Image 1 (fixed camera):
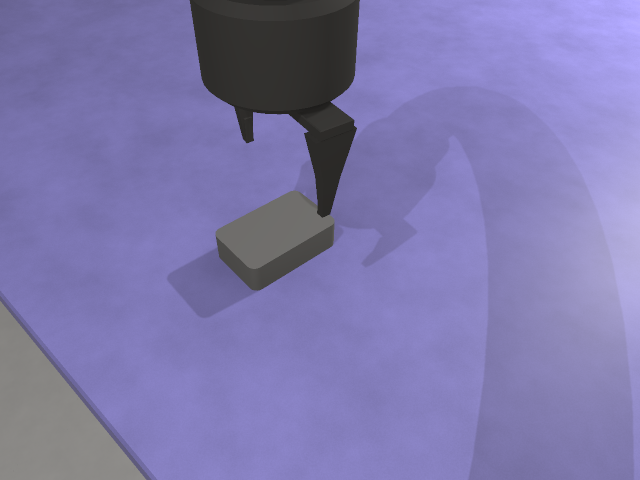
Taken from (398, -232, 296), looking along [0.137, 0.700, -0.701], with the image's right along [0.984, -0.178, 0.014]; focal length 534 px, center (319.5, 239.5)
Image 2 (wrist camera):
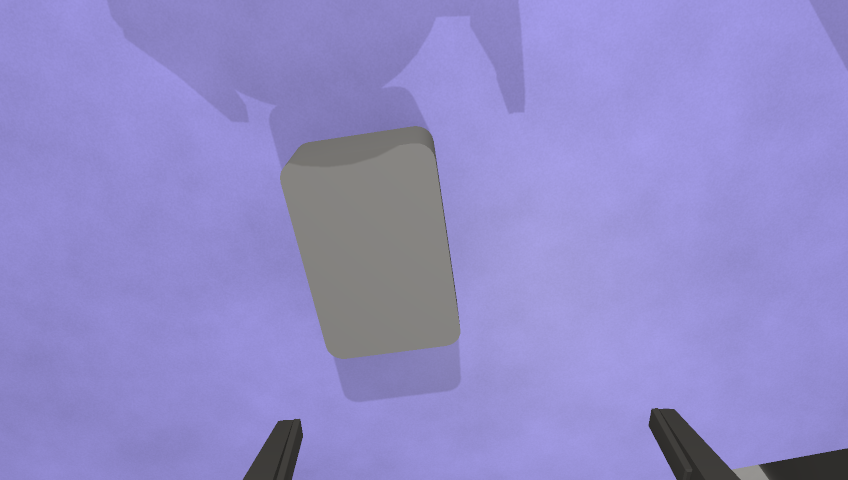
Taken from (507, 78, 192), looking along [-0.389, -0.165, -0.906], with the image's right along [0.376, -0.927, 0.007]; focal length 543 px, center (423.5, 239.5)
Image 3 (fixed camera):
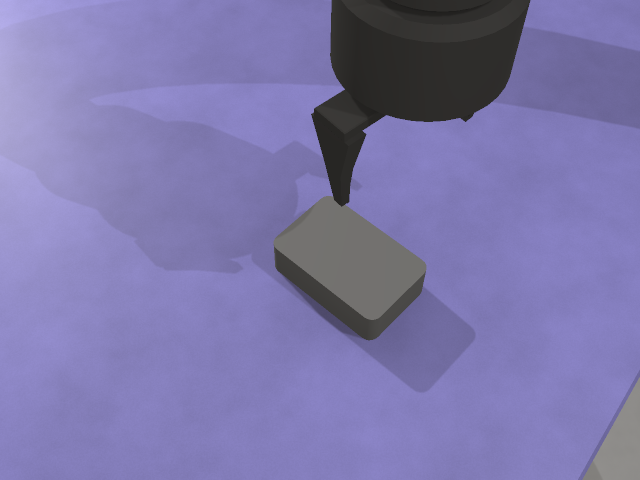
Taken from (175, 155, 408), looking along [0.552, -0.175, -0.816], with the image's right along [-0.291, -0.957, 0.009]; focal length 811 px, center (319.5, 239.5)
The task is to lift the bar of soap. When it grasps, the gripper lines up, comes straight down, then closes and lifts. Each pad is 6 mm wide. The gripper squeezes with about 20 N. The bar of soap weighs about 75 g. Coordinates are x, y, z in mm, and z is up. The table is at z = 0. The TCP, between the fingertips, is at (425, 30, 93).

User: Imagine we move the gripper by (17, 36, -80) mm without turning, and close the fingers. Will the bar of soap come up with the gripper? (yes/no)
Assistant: yes

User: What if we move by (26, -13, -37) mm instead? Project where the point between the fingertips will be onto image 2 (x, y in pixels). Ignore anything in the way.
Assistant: (542, 276)

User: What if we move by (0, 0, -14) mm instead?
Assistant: (470, 383)

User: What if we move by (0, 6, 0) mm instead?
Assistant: (451, 414)
